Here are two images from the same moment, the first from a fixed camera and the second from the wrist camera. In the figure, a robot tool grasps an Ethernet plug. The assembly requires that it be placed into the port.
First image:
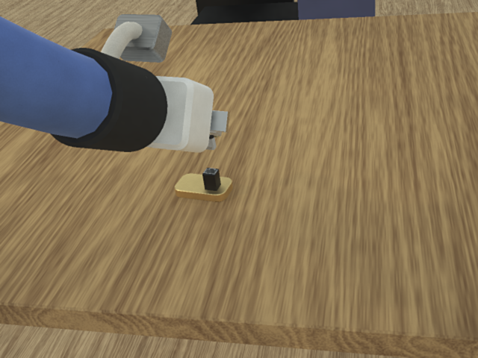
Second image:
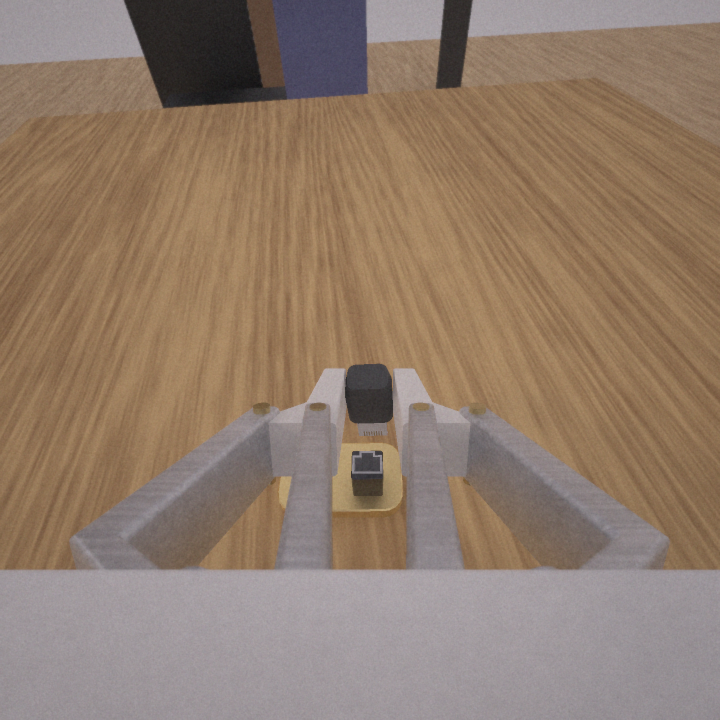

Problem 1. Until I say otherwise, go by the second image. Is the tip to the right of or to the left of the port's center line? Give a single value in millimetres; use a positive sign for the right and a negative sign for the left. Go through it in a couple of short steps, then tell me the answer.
Tip at (373, 429), port at (367, 464)
Gap along the axis ≈ 28.4 mm
Pushed straight in, it lands at (373, 459)
Its miss has a component of 6.7 px to the right
Scale that way ≈ 2.12 px/mm
Offset = 6.7 / 2.12 = 3.2 mm
Answer: 3.2
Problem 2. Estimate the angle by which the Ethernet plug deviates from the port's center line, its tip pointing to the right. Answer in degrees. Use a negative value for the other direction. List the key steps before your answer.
Tip at (373, 429)
30 mm back along its center line: (368, 386)
If it were straight, that would be at (372, 386)
The difference has a component of 4.0 px to the left
At about 2.78 px/mm, that's 4.0 / 2.78 = 1.4 mm
Its upper end leans asin(1.4 / 30) = 3° that way, so its tip points to the right
Answer: 3
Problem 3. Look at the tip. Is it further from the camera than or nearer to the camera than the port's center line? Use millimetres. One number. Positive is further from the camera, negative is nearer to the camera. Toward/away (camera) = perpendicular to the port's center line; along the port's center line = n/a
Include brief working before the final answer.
The second image: tip at (373, 429), port at (367, 464)
The first image: tip at (210, 148), port at (210, 171)
Let g be the gap along the axis, d the offset away from the second image's camera, and s the offset to the right in the second image
s ≈ 3.1 mm
In the second image it looks 14.1 mm out along the axis: 0.43 g + 0.9 d - 0.02 s = 14.1
In the first image it looks 24.7 mm out along the axis: 0.86 g + 0.47 d - 0.23 s = 24.7
Solving: g = 28.4 mm, d = 2.2 mm
Answer: 2.2
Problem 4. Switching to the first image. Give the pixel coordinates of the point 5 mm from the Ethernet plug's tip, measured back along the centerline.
(209, 144)
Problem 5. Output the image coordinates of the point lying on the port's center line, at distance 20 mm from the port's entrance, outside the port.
(208, 155)
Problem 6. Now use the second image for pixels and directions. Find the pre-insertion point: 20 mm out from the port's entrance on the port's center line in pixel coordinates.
(366, 443)
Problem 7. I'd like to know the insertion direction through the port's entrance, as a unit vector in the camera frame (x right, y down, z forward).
[0.02, 0.64, 0.76]
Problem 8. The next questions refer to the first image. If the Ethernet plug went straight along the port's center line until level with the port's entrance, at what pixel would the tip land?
(213, 170)
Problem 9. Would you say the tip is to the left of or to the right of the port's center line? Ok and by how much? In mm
3.8 mm right
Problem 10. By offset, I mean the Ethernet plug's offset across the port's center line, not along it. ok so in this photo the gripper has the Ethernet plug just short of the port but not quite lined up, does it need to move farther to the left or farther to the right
farther to the left
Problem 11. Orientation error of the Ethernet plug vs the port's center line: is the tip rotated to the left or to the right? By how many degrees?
2° right
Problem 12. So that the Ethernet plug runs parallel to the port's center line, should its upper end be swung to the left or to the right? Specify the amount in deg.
2° right
